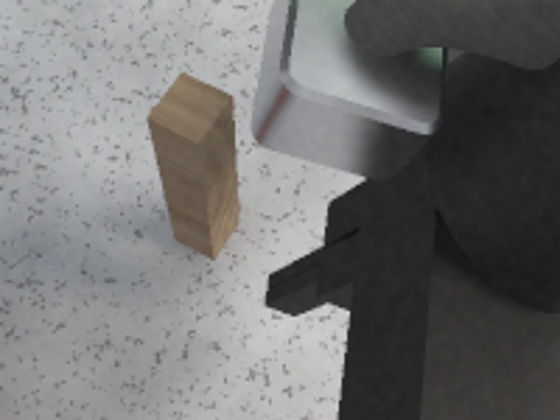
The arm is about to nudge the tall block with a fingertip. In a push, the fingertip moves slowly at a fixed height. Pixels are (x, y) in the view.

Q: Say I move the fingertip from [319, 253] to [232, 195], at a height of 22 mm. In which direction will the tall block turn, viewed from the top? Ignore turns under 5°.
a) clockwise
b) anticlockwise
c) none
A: b
